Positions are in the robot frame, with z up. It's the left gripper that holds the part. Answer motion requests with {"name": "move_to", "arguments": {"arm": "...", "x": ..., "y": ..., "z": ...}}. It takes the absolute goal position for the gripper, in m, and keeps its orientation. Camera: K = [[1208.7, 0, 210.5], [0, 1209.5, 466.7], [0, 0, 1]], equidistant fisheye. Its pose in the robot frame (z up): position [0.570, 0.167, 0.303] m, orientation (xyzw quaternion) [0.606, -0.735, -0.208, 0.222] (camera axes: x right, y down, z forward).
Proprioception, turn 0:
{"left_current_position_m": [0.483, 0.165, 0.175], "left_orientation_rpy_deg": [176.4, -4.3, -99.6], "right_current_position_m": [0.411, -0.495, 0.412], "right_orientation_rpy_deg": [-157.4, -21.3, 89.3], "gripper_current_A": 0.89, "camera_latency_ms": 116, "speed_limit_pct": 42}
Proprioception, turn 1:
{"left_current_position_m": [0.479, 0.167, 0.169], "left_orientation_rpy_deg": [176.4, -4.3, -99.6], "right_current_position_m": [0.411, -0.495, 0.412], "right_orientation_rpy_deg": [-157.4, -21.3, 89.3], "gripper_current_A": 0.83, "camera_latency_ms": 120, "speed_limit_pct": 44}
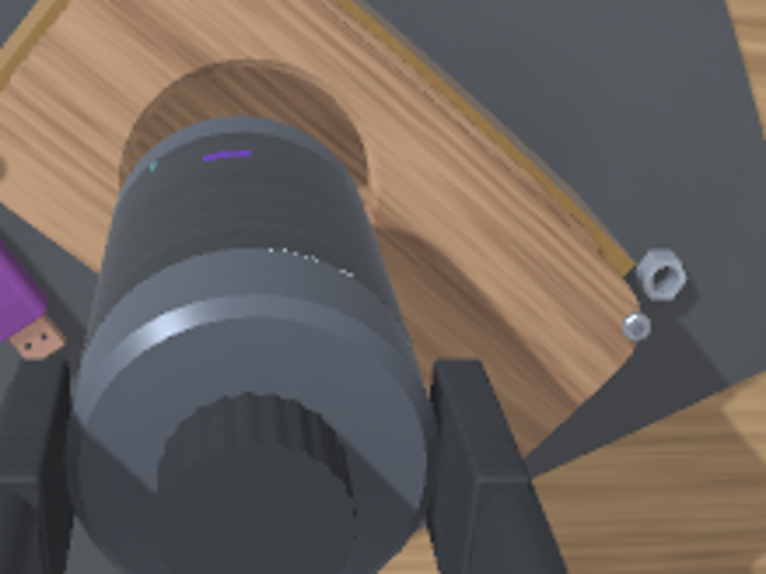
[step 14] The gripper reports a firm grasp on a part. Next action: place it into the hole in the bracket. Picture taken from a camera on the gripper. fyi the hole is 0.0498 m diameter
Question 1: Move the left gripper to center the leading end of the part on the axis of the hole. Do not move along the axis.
{"name": "move_to", "arguments": {"arm": "left", "x": 0.481, "y": 0.164, "z": 0.169}}

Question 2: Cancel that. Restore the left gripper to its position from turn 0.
{"name": "move_to", "arguments": {"arm": "left", "x": 0.483, "y": 0.165, "z": 0.175}}
